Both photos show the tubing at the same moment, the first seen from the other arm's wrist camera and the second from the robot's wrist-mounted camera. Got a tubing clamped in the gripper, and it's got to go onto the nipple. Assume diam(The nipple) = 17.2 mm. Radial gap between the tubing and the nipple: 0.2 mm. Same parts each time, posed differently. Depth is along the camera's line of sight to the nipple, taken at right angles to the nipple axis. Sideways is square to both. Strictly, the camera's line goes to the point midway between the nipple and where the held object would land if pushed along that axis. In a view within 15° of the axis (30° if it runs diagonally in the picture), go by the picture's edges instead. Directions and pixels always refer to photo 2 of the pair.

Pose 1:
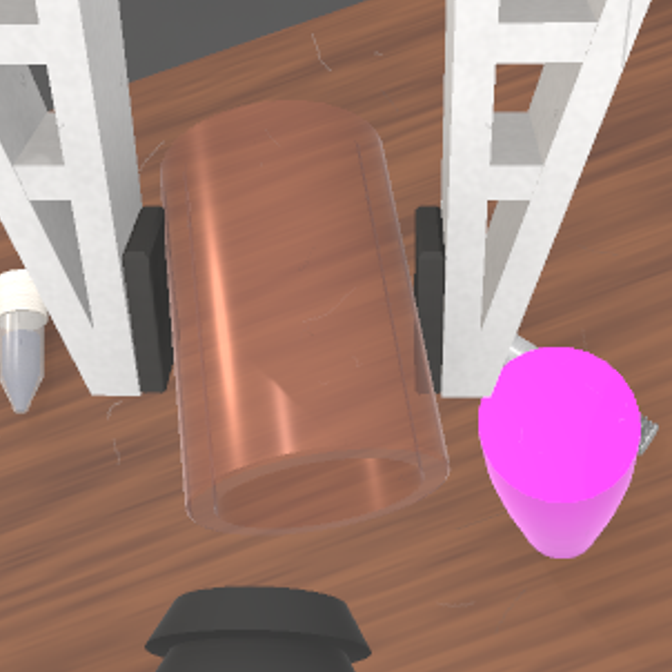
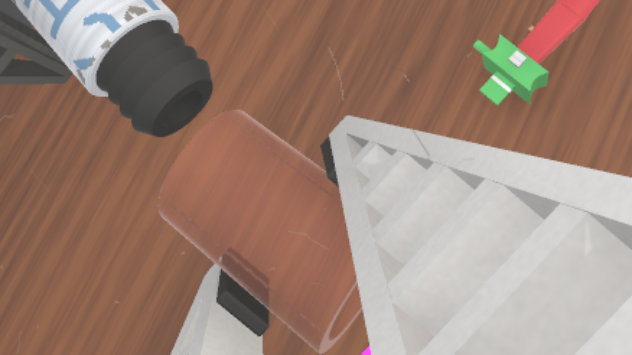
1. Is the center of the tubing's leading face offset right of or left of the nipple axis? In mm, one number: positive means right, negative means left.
-3.6

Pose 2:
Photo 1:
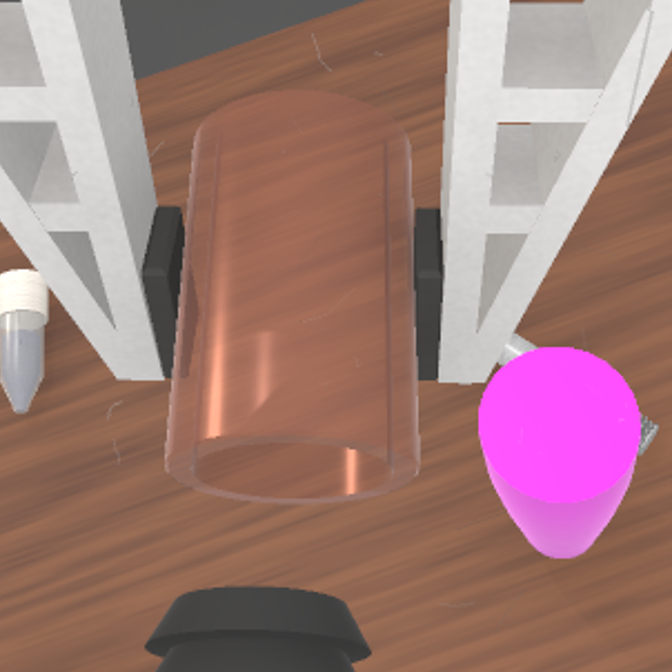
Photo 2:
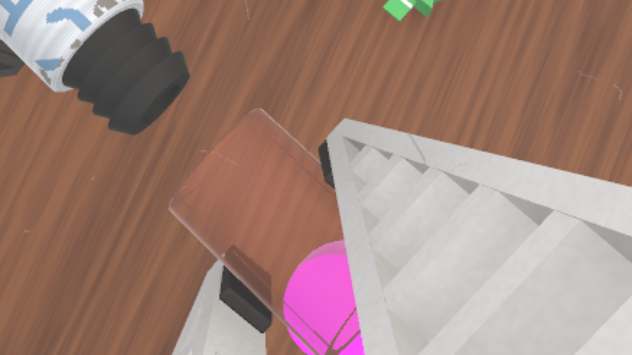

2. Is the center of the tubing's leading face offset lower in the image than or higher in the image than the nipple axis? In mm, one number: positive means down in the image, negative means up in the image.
0.2

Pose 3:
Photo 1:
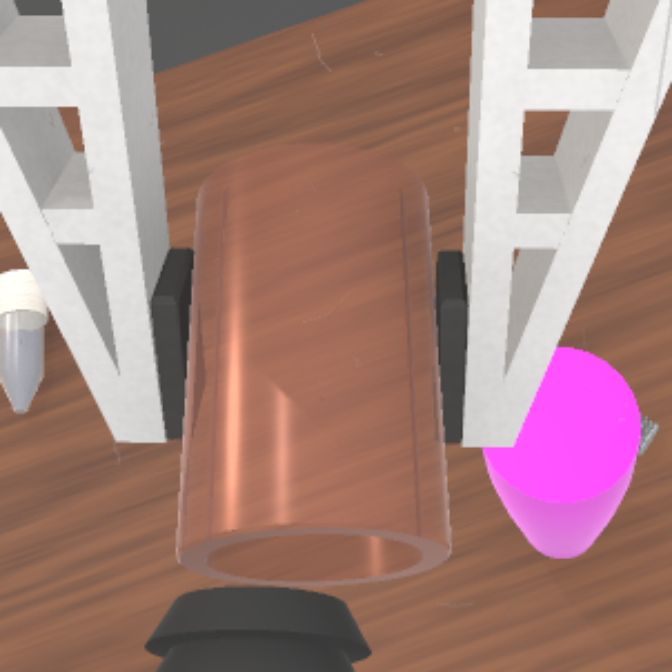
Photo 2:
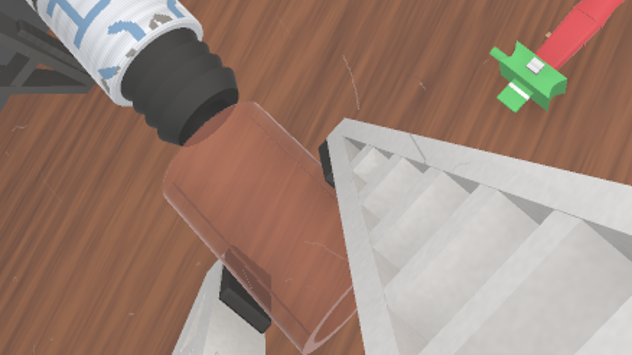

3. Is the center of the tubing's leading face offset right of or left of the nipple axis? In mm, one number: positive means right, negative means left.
-3.4

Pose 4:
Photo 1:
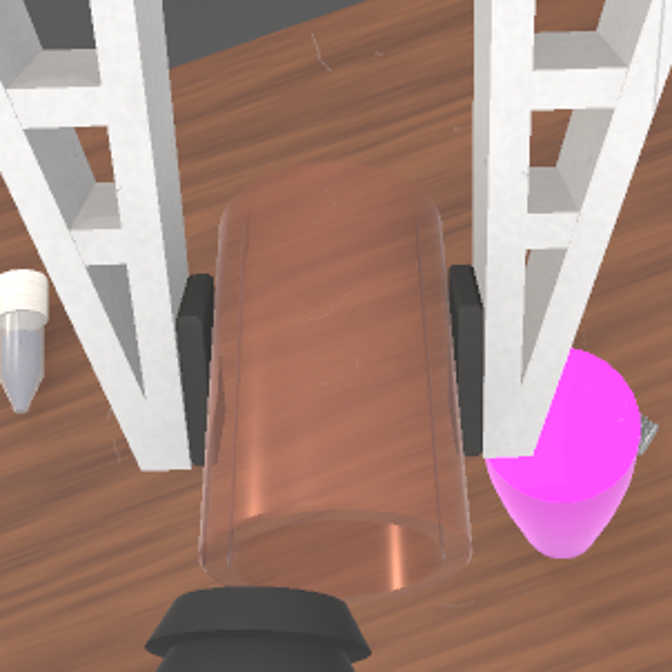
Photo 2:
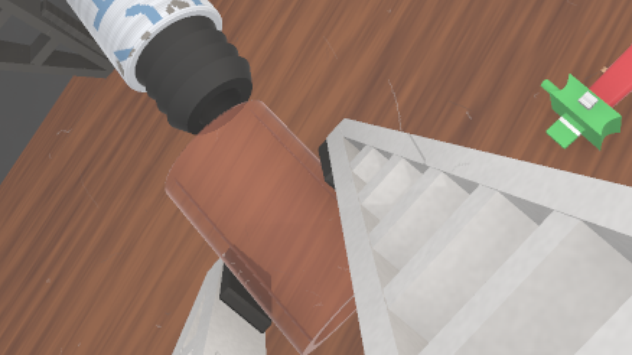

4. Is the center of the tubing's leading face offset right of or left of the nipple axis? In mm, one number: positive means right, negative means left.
-4.9

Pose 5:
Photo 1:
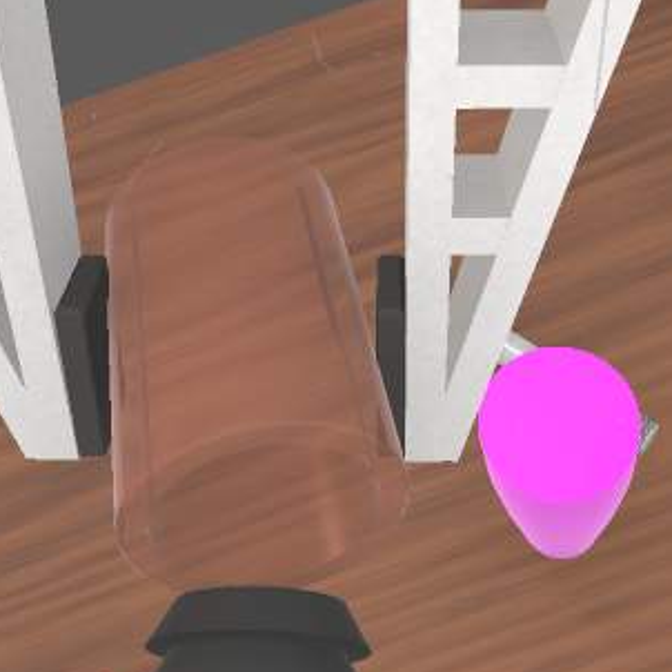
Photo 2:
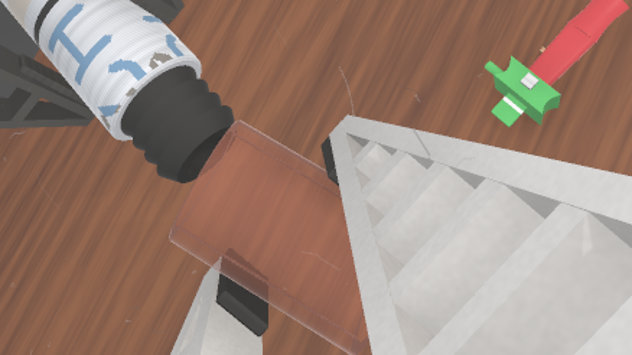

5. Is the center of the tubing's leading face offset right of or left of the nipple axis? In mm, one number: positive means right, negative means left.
-2.9

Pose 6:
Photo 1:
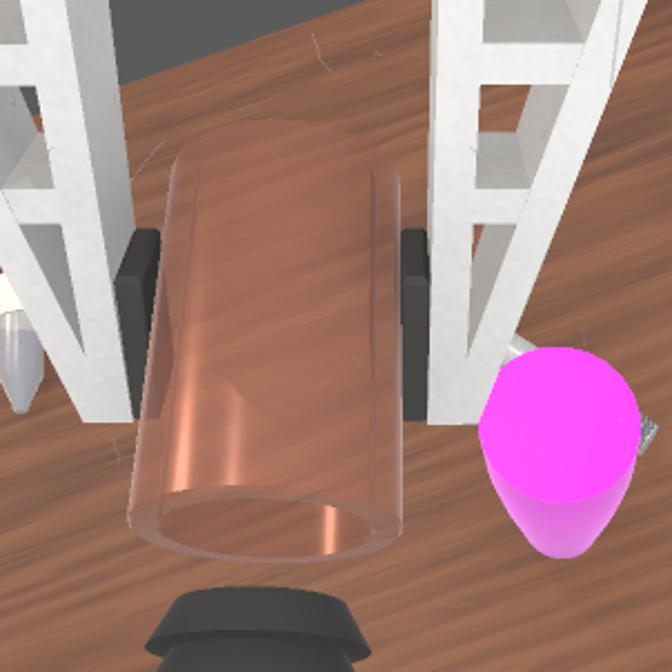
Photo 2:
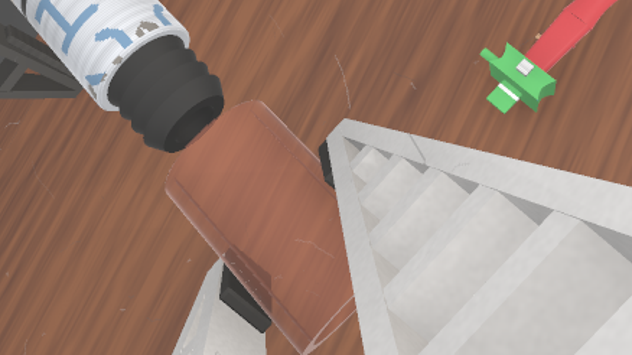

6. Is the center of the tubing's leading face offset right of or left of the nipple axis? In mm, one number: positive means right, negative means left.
0.0
